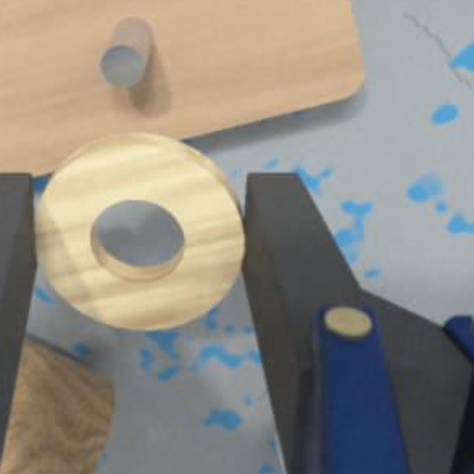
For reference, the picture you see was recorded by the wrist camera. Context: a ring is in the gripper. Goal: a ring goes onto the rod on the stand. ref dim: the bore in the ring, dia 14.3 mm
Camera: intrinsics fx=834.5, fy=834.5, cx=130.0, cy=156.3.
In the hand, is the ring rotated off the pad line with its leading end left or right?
right

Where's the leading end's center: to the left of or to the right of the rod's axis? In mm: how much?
right, 9.0 mm

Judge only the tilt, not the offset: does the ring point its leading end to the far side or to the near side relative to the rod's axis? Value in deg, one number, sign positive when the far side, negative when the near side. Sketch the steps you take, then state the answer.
If it were straight, the ring would be seen about 31° from end-on
It's seen about 29° from end-on
Its rear end leans 31 - 29 = 2° to the near side, so its leading end points to the far side
Answer: 2

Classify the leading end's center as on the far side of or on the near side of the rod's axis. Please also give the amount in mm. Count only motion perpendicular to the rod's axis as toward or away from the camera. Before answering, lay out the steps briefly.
Leading end at (140, 227), rod at (122, 66)
Gap along the axis ≈ 12.9 mm
Pushed straight on, it lands at (148, 187)
Its miss has a component of 110.4 px to the far side
Scale that way ≈ 5.61 px/mm
Offset = 110.4 / 5.61 = 19.7 mm
Answer: far side, 19.7 mm

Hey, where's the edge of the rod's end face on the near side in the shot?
(127, 45)

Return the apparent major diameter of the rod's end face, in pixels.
45 px

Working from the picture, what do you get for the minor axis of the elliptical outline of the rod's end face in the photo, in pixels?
42 px

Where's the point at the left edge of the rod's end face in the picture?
(100, 60)

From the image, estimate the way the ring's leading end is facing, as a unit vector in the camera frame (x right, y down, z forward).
[0.11, -0.41, 0.91]

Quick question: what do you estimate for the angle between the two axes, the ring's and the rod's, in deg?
2°

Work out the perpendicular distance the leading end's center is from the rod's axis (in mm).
21.7 mm
